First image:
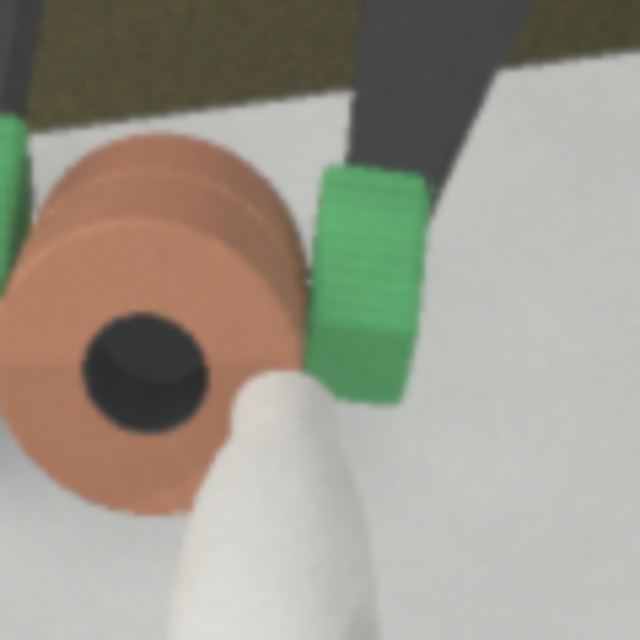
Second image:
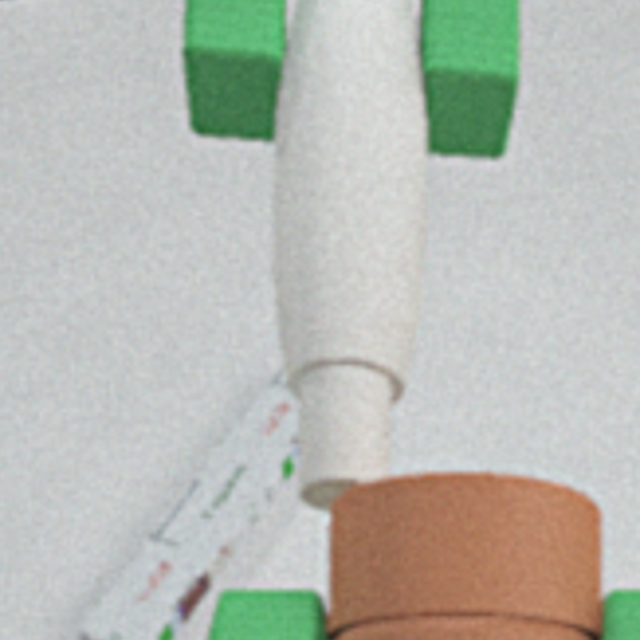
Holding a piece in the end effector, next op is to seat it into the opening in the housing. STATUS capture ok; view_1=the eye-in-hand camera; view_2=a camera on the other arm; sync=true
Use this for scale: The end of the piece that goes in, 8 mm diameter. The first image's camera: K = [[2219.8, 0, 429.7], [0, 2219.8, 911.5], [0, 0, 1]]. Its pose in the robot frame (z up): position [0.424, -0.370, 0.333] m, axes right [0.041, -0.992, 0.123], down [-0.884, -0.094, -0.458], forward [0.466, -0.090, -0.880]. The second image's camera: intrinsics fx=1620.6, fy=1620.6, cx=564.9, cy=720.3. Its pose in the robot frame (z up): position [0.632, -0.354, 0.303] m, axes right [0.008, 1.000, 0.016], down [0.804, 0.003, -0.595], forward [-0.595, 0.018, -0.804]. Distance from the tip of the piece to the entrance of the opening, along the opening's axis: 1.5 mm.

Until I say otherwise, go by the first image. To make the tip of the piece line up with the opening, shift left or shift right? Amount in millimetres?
10.7 mm left

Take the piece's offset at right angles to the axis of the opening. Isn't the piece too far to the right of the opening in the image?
Yes

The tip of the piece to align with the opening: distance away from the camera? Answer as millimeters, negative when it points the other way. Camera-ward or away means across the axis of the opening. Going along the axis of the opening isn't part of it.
-0.6
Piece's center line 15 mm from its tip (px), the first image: (279, 523)

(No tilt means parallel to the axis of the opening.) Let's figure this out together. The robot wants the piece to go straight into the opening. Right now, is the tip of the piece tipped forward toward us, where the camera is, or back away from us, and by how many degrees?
Forward toward us, 7.2 degrees.

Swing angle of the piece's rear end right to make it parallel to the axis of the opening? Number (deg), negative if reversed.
-1.4
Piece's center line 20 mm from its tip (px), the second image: (348, 289)
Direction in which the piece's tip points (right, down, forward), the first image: [-0.02, -0.67, 0.75]
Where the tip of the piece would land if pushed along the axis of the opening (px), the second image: (343, 513)
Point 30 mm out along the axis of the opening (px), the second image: (469, 178)
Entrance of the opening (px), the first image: (145, 375)
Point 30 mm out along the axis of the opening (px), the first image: (105, 548)
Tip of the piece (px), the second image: (343, 496)
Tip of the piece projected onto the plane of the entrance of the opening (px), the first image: (286, 408)
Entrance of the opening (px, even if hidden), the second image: (466, 510)
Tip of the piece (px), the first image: (285, 416)
